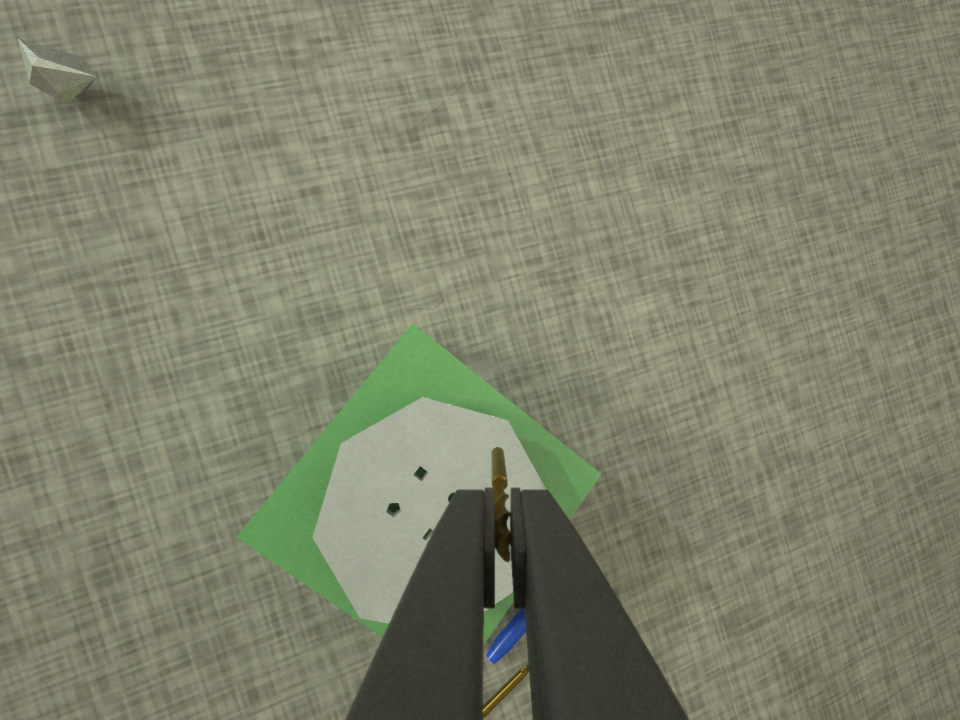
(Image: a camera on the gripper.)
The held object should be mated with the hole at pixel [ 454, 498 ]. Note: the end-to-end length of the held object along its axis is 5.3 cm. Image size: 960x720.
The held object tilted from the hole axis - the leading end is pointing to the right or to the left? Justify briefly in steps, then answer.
Leading end at (497, 453)
50 mm back along its center line: (503, 540)
If it were straight, that would be at (566, 498)
The difference has a component of 60.5 px to the left
At about 6.22 px/mm, that's 60.5 / 6.22 = 9.7 mm
Its tail end leans asin(9.7 / 50) = 11° that way, so its leading end points to the right
Final answer: Right

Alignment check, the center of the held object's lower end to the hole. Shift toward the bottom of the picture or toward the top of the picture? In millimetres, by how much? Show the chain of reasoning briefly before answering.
Leading end at (497, 453), hole at (454, 498)
Gap along the axis ≈ 11.7 mm
Pushed straight in, it lands at (488, 447)
Its miss has a component of 50.3 px toward the top of the picture
Scale that way ≈ 3.53 px/mm
Offset = 50.3 / 3.53 = 14.2 mm
Final answer: Down, 14.2 mm

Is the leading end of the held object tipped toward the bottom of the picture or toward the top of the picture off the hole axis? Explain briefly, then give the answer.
Leading end at (497, 453)
50 mm back along its center line: (503, 540)
If it were straight, that would be at (566, 498)
The difference has a component of 40.8 px toward the bottom of the picture
At about 6.57 px/mm, that's 40.8 / 6.57 = 6.2 mm
Its tail end leans asin(6.2 / 50) = 7° that way, so its leading end points toward the top of the picture
Final answer: Up

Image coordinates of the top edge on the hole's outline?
(454, 492)

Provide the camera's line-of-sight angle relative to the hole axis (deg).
15 degrees

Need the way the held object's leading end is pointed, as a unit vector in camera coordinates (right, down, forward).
[0.00, -0.07, 1.00]
